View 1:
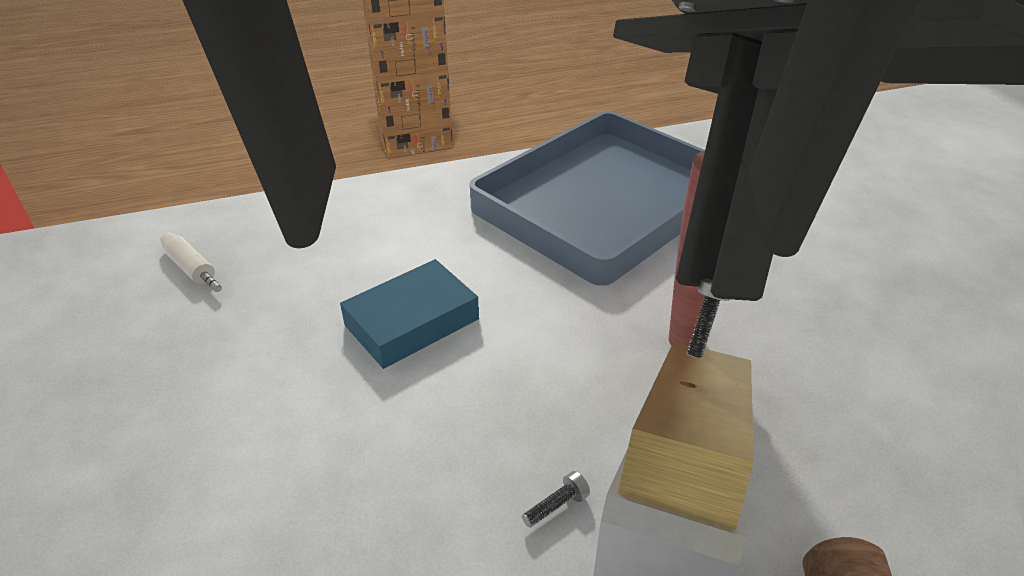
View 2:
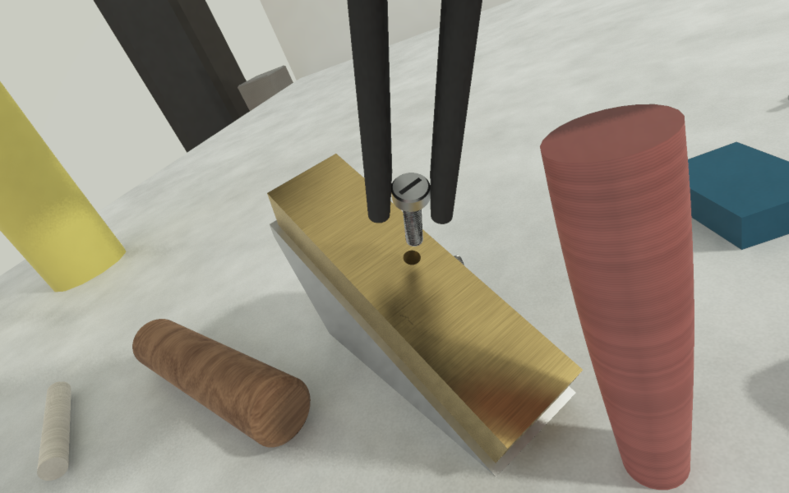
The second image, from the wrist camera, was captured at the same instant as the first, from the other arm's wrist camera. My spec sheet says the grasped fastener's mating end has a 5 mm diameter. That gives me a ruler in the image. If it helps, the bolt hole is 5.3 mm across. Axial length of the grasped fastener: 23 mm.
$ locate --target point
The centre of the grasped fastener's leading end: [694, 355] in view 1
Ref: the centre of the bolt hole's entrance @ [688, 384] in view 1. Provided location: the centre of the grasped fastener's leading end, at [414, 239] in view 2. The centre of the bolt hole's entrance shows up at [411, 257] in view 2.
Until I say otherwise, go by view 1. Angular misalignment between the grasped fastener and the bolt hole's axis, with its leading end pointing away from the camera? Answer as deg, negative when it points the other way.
1
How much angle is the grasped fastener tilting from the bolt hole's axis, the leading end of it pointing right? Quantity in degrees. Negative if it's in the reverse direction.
-4
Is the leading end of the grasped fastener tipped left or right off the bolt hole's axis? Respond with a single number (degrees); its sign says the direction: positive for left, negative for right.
4
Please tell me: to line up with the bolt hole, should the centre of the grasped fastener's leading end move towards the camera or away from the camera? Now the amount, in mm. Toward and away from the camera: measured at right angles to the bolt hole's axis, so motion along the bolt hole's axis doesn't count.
towards, 0.4 mm
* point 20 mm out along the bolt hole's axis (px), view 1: [703, 321]
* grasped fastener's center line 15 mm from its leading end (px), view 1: [709, 308]
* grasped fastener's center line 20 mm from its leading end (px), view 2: [410, 194]
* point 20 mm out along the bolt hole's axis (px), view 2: [413, 214]
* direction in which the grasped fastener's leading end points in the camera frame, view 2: [0.08, 0.54, 0.84]
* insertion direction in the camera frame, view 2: [0.02, 0.58, 0.81]
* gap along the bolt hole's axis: 9.0 mm
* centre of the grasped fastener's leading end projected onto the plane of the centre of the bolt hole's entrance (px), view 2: [413, 257]
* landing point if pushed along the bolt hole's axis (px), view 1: [687, 383]
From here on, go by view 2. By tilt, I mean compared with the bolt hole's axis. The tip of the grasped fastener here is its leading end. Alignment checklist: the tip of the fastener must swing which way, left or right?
left
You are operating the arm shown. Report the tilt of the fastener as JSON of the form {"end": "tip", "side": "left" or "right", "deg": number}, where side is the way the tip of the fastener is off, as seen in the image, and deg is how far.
{"end": "tip", "side": "right", "deg": 3}
